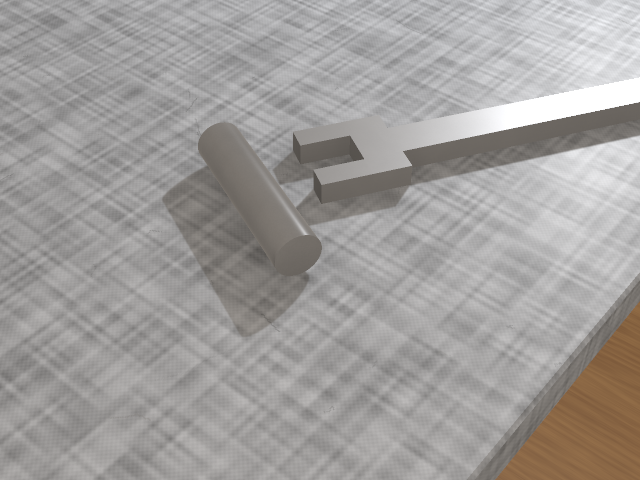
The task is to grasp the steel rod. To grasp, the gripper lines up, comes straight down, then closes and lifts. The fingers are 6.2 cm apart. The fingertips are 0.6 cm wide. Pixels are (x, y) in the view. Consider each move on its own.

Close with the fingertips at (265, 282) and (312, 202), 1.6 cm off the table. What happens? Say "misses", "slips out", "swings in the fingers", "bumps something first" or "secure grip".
slips out

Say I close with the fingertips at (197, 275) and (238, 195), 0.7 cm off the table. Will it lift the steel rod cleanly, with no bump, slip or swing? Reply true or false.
false

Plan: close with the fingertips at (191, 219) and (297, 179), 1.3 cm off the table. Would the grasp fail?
No

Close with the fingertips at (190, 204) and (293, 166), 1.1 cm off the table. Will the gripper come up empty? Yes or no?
No
